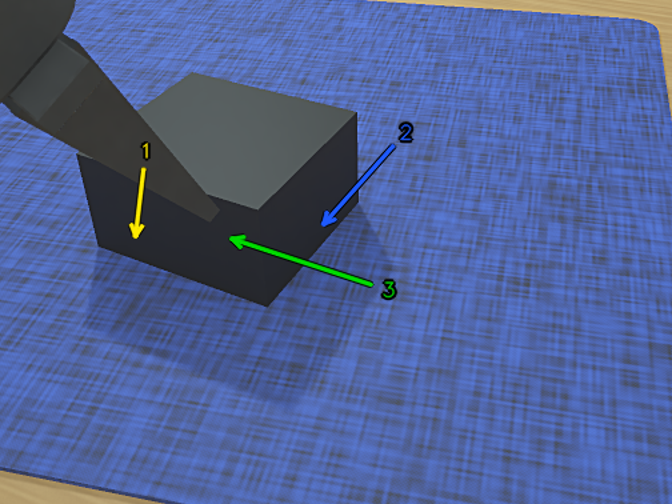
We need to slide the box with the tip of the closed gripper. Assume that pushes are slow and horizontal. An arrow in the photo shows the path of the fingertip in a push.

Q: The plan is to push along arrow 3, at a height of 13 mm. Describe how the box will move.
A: It slides, and turns clockwise by about 35° (seen from above).
